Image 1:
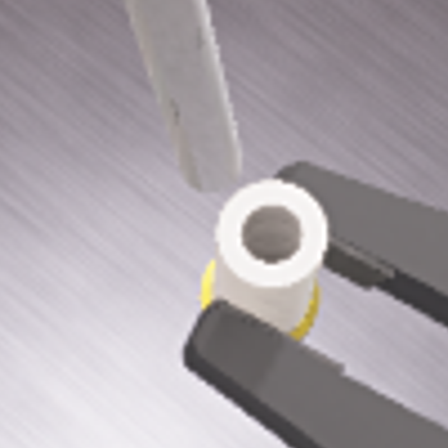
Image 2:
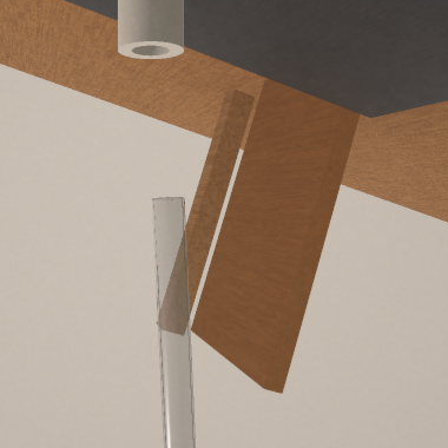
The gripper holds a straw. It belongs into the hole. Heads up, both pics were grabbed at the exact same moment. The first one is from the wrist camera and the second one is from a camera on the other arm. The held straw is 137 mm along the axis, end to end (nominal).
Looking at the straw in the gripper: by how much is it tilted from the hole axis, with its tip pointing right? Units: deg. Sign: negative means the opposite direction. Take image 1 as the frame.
6

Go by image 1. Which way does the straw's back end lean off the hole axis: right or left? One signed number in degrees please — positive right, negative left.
-6
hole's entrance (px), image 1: (272, 233)
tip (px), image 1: (211, 163)
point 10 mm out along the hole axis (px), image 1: (276, 211)
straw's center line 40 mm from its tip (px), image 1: (175, 36)
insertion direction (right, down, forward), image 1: [0.07, 0.20, 0.98]
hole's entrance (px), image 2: (150, 50)
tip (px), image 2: (168, 198)
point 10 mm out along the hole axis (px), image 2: (150, 100)
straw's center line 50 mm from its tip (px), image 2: (179, 431)
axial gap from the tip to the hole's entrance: 29.3 mm
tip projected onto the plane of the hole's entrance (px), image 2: (167, 59)
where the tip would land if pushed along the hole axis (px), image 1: (205, 233)

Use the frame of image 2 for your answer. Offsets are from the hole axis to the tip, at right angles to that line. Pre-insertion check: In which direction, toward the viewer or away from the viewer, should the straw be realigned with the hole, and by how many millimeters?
Toward the viewer, 7.3 mm

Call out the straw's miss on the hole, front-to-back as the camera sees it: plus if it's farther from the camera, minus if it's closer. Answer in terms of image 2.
+7.3 mm
